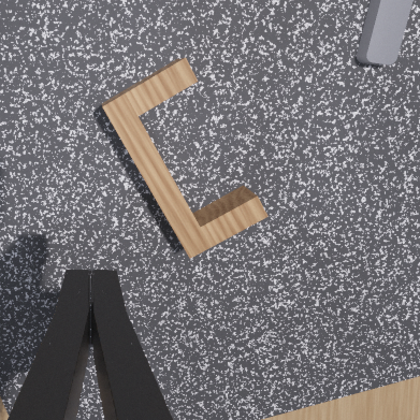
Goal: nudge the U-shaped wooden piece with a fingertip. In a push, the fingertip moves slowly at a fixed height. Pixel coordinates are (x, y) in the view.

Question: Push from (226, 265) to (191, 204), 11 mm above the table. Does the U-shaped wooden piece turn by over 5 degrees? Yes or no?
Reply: No

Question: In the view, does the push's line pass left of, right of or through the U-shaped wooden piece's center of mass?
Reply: Through it

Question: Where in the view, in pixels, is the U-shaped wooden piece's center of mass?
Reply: (171, 165)

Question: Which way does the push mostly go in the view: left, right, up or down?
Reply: up
